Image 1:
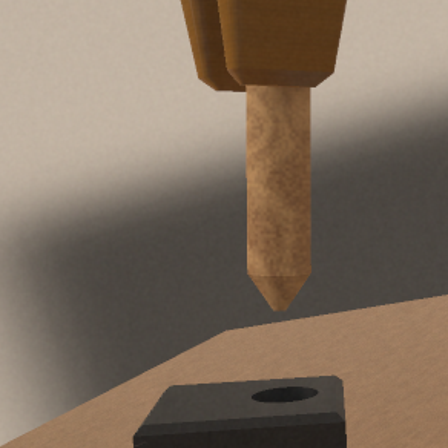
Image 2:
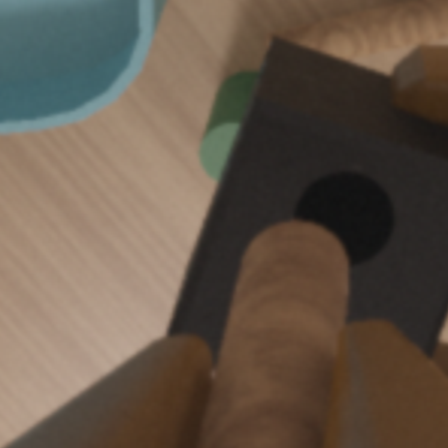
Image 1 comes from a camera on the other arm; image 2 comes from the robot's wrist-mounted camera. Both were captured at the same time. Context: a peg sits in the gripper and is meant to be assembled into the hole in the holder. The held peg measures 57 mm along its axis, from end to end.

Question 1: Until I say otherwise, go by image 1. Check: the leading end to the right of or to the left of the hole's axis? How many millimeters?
0 mm

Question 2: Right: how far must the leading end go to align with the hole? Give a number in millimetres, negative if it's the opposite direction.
0

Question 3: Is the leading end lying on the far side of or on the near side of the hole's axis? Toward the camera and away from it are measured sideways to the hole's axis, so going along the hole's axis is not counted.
Far side

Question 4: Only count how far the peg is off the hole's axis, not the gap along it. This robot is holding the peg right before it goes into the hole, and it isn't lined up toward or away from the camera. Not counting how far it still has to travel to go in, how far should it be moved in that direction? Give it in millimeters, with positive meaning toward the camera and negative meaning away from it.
+4 mm

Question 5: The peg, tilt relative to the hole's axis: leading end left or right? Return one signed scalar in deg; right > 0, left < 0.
-3

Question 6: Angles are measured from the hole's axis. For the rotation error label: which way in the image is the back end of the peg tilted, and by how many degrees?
Right, 3°
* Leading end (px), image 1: (279, 310)
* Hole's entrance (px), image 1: (284, 394)
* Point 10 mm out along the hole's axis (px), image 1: (281, 325)
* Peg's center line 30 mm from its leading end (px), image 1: (278, 102)
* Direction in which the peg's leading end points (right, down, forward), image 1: [-0.01, 1.00, 0.09]
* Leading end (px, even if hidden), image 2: (298, 253)
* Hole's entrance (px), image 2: (344, 219)
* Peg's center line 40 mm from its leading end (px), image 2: (270, 431)
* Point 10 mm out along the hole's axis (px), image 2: (340, 256)
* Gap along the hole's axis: 12 mm
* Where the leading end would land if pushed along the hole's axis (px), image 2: (304, 209)
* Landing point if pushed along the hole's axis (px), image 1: (283, 388)

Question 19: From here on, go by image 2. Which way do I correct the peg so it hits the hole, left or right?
right

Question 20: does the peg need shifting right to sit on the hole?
yes

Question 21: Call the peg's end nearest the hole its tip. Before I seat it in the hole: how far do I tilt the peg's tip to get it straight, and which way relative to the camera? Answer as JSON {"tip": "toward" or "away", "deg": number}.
{"tip": "toward", "deg": 3}

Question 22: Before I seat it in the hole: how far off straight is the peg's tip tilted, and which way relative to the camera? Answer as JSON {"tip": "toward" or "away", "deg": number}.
{"tip": "away", "deg": 3}
